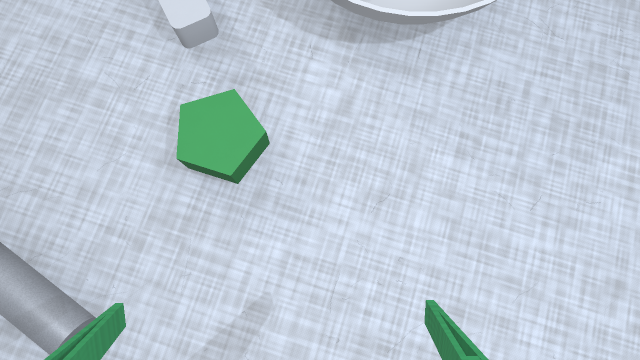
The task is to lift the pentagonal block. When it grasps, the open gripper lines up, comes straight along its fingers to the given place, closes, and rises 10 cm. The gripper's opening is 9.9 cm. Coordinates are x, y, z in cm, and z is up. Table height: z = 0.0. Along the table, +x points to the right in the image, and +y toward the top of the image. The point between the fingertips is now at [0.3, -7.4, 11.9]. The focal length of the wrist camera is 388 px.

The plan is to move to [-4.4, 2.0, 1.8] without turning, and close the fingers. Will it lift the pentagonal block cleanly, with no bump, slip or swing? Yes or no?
Yes
